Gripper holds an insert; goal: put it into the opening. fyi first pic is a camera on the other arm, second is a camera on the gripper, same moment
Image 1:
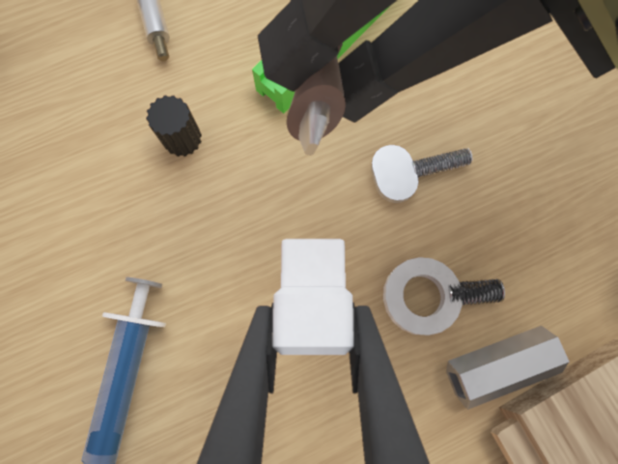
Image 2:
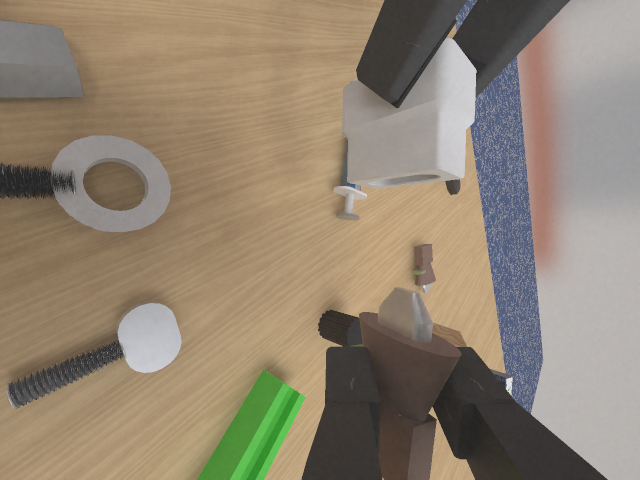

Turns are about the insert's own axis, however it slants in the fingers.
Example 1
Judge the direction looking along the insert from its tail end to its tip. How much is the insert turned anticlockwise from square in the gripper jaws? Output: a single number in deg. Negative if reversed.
-31
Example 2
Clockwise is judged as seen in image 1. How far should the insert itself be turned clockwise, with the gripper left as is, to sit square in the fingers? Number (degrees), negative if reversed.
31
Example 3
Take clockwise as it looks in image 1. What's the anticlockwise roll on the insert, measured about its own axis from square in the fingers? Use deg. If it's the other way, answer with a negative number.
31
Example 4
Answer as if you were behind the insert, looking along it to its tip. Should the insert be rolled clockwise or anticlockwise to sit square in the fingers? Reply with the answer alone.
Anticlockwise
